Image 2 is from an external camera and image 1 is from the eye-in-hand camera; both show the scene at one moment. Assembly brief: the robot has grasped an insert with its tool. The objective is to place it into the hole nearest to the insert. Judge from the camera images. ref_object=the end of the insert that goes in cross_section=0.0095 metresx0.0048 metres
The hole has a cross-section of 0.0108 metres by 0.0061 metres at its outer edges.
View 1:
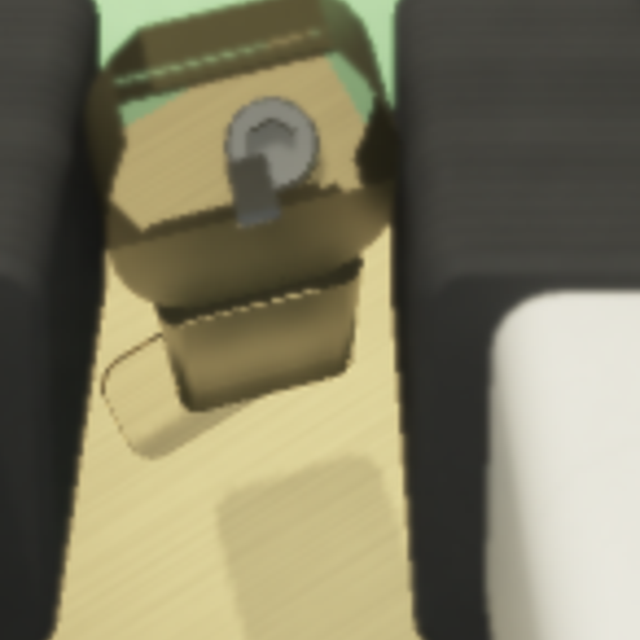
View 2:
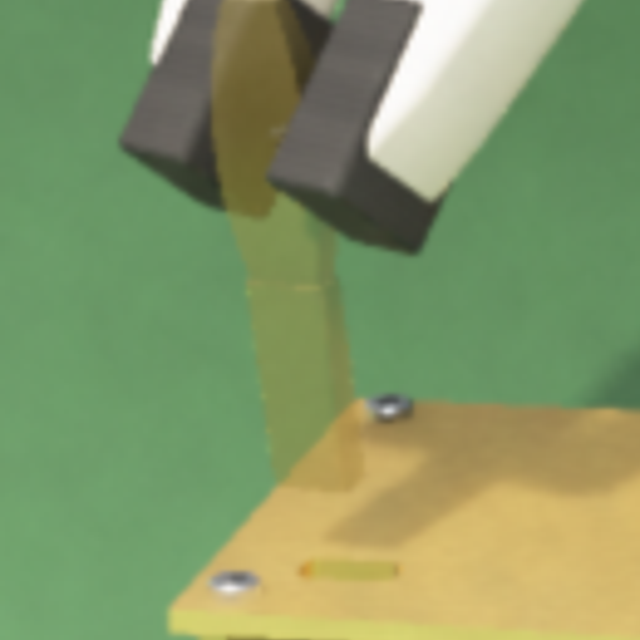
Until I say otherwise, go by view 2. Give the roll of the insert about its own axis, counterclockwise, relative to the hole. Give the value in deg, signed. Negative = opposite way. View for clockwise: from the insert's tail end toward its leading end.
-16.2
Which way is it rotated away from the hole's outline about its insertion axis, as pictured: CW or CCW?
CW
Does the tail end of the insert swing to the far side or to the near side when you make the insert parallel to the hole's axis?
far side
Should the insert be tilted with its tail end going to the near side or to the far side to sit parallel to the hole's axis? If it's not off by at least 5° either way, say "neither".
neither
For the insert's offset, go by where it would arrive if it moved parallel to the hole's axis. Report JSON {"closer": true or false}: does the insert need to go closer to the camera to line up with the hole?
{"closer": true}
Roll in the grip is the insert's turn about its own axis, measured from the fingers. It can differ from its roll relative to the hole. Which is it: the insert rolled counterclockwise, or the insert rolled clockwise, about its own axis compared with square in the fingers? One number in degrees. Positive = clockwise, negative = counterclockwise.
-14.1
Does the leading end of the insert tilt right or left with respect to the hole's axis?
right
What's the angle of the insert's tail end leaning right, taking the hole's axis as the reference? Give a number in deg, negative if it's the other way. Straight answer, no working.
-4.7
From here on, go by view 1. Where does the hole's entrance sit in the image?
[199, 371]
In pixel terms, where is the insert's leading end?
[259, 351]
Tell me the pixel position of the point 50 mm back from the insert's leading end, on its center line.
[237, 65]
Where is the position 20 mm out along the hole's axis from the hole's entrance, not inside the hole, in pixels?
[180, 340]
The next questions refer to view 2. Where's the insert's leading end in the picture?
[320, 481]
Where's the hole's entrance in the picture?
[350, 570]
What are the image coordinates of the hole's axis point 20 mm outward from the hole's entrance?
[341, 389]
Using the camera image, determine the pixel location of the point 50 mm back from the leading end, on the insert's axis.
[257, 25]
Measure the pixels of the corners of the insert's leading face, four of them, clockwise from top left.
[272, 484], [295, 468], [367, 477], [344, 494]
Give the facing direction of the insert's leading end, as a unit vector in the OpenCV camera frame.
[0.14, 0.88, 0.45]
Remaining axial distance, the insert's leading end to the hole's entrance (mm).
9.2 mm
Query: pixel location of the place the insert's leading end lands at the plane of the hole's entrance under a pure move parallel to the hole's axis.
[323, 563]
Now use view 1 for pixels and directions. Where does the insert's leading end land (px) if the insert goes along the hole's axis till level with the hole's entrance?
[263, 365]
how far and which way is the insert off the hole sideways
3.7 mm right
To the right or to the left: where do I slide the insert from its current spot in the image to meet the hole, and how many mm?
To the left, 3.7 mm
